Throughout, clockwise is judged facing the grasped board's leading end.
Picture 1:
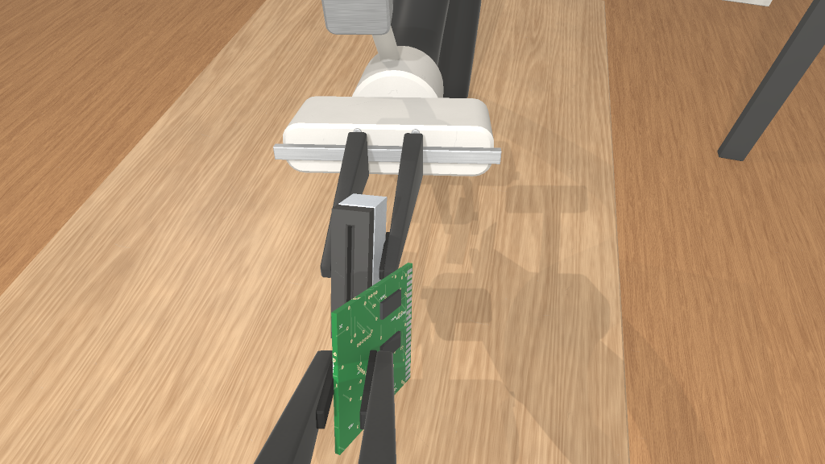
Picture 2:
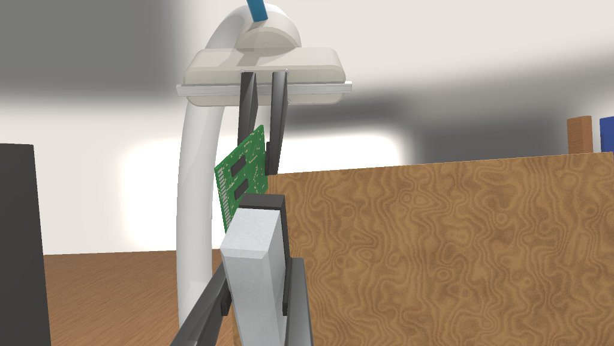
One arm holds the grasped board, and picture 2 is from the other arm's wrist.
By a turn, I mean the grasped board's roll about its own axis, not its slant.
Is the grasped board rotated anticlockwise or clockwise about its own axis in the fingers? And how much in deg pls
0.4 deg anticlockwise
